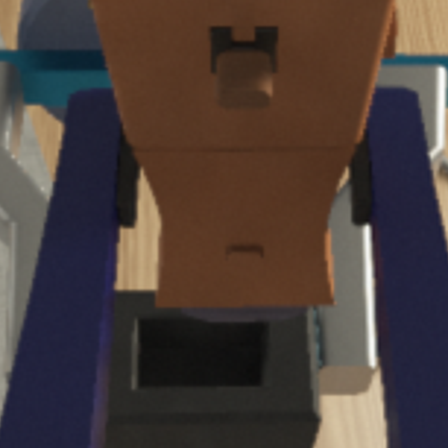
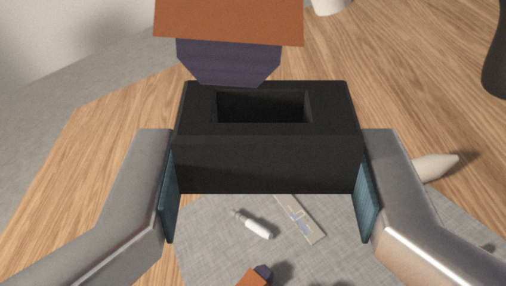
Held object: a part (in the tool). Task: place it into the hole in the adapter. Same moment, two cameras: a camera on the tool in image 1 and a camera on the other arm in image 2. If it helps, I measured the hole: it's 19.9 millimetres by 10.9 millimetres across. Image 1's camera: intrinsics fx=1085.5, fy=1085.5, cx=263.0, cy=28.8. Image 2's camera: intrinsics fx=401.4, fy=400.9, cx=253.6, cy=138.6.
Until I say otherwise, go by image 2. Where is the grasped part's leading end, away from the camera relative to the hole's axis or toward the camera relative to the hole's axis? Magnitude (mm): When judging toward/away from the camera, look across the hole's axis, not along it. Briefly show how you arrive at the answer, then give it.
Image 2: tip at (229, 78), hole at (260, 104)
Image 1: tip at (245, 305), hole at (202, 351)
Let g be the gap along the axis, d the offset away from image 2's camera, and s the offset to the right in image 2
s ≈ -6.2 mm
In image 2 it looks 4.9 mm out along the axis: 0.8 g + 0.6 d + 0.03 s = 4.9
In image 1 it looks 6.9 mm out along the axis: 0.41 g - 0.91 d - 0.09 s = 6.9
Solving: g = 8.7 mm, d = -3.1 mm
=> toward, 3.1 mm
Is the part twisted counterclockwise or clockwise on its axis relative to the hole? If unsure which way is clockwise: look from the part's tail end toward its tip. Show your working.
Across its tip, its midline runs from (202, 76) to (256, 80)
Matched to the hole, that would run from (202, 77) to (256, 79)
So it's rolled about 2° clockwise
=> clockwise
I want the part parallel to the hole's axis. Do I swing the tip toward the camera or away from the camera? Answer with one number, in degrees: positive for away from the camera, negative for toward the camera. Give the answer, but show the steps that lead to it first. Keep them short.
Tip at (229, 78)
10 mm back along its center line: (230, 30)
If it were straight, that would be at (227, 30)
The difference has a component of 0.0 px away from the camera
At about 2.66 px/mm, that's 0.0 / 2.66 = 0.0 mm
Its tail end leans asin(0.0 / 10) = 0° that way
=> 0
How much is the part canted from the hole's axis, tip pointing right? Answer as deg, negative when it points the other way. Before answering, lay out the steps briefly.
Tip at (229, 78)
10 mm back along its center line: (230, 30)
If it were straight, that would be at (227, 30)
The difference has a component of 3.6 px right
At about 5.75 px/mm, that's 3.6 / 5.75 = 0.6 mm
Its tail end leans asin(0.6 / 10) = 3° that way, so its tip points left
=> -3
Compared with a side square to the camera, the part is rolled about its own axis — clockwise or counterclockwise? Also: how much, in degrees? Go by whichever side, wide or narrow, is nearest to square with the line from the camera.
clockwise, 4°
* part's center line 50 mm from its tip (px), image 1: (244, 102)
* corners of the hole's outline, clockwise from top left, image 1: (137, 318), (265, 317), (269, 385), (135, 387)
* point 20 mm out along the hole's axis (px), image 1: (206, 288)
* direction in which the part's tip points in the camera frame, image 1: [-0.01, 0.65, 0.76]
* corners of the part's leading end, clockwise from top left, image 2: (204, 69), (257, 73), (256, 88), (200, 84)
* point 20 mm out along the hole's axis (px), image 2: (262, 14)
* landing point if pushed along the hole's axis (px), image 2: (231, 114)
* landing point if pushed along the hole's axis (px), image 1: (241, 331)
